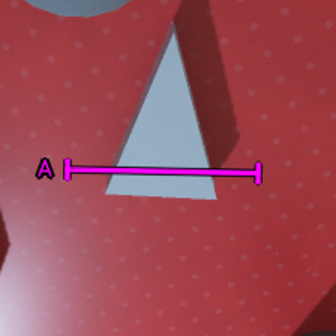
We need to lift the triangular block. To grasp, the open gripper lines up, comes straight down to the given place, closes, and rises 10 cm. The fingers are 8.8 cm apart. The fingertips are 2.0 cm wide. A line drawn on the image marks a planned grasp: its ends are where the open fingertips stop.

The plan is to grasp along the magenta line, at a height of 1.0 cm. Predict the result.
It's held firmly, and lifts cleanly.
